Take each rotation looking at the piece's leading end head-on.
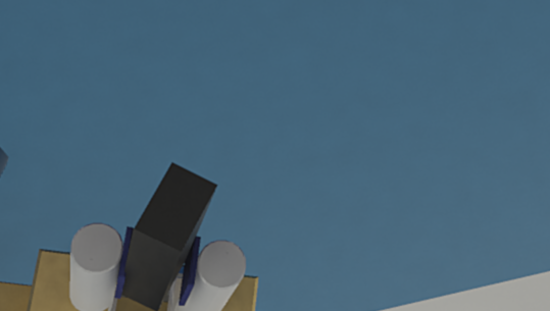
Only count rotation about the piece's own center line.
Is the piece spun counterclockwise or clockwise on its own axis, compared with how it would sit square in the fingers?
clockwise
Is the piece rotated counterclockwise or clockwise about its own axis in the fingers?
clockwise
